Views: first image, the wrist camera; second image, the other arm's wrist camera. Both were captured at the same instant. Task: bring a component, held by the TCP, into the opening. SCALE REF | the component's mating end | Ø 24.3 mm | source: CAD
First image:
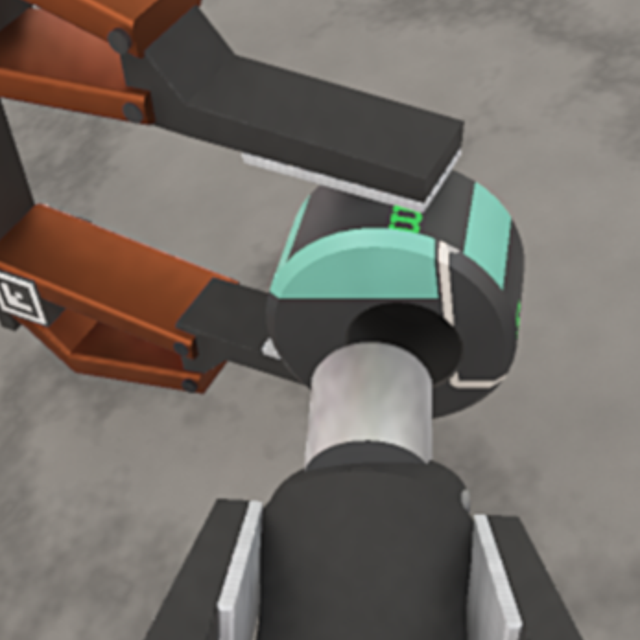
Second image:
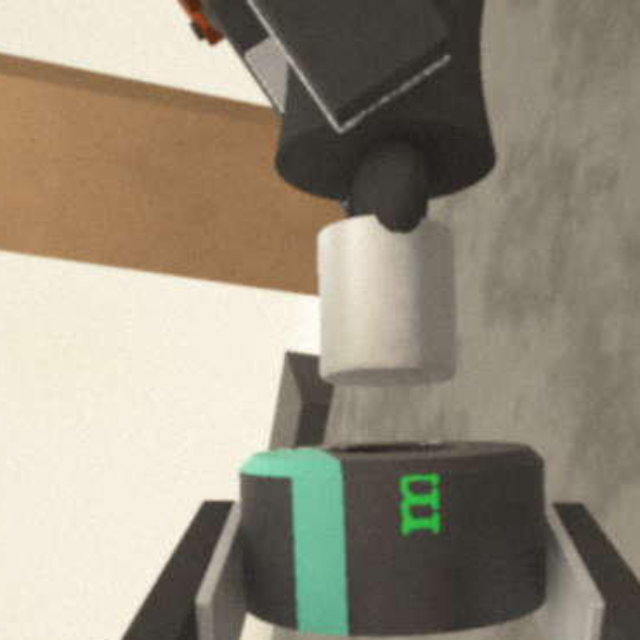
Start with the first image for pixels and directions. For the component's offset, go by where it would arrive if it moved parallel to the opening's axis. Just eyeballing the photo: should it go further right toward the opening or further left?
It should go further right.

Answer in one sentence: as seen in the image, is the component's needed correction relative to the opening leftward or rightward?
Its needed correction is rightward.

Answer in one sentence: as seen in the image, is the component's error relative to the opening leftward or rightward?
Its error is leftward.

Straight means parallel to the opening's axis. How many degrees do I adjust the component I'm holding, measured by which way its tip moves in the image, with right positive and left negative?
7.8°

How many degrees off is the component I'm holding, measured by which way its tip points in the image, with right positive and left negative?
-7.8°

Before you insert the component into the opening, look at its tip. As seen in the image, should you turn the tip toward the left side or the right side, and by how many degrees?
The right side, 7.8 degrees

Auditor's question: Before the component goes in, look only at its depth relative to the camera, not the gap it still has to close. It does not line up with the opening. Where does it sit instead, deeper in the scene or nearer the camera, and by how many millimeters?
Nearer the camera, 0.7 mm

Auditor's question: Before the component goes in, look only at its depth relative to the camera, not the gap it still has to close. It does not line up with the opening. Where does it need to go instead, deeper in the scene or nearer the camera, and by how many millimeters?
Deeper in the scene, 0.7 mm

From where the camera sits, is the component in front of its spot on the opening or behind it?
in front
